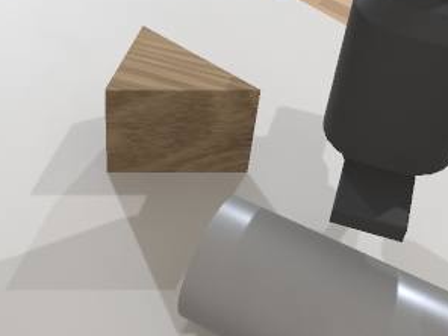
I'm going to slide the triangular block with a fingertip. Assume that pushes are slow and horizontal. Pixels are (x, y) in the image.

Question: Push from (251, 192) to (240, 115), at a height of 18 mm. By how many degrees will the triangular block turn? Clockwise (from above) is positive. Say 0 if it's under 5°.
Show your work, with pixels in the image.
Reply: In the image, it goes mostly up.
The center of mass is at (166, 110). Projected to the push's height, it's at (166, 116).
The push's line passes right of the center of mass.
Pushing up, right of the center of mass, turns it counterclockwise.
Answer: -47
